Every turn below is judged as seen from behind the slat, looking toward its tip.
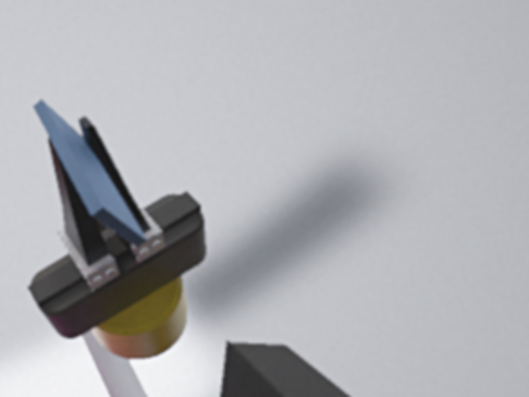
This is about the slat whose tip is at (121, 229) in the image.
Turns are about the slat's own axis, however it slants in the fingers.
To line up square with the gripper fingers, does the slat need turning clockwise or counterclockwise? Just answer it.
Counterclockwise
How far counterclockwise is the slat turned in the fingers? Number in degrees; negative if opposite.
-20
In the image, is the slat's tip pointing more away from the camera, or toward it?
Toward
